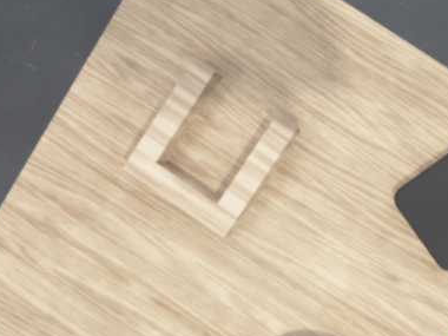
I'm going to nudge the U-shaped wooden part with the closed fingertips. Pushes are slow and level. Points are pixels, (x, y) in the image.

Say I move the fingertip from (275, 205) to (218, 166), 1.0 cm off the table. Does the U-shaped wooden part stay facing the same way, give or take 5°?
Yes
